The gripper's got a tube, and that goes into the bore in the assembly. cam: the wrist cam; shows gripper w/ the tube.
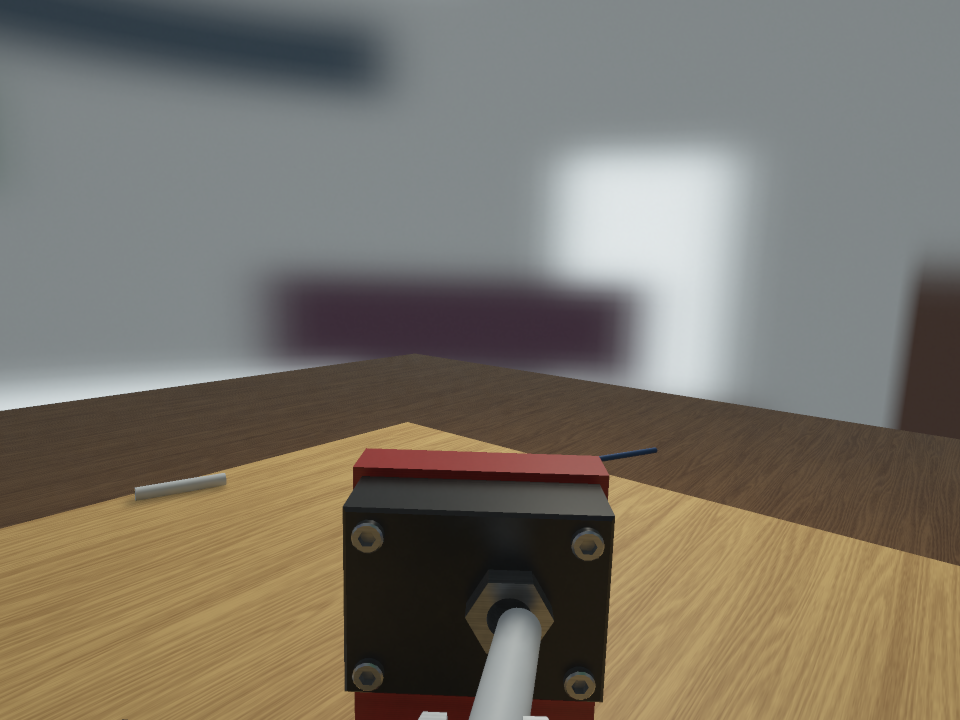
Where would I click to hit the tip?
(519, 629)

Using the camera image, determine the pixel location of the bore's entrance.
(509, 619)

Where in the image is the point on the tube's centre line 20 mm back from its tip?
(505, 692)

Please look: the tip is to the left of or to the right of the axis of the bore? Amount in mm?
right, 2 mm

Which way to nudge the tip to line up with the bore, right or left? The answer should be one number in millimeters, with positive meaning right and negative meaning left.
-2

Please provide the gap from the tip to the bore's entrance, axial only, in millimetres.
5 mm

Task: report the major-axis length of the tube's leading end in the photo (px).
46 px

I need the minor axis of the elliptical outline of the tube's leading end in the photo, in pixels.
42 px

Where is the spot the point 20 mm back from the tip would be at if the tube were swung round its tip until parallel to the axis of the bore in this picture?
(524, 708)

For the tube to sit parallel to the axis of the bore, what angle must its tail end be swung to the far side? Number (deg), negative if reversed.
7.8

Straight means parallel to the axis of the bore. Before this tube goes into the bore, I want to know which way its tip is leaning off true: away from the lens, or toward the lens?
Away from the lens

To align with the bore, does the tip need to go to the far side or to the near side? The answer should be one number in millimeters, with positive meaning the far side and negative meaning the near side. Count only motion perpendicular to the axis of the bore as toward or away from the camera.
1

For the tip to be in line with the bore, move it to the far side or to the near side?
far side

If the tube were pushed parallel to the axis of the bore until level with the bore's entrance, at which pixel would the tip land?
(518, 614)

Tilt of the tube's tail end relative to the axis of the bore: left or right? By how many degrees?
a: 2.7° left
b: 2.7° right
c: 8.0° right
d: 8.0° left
d
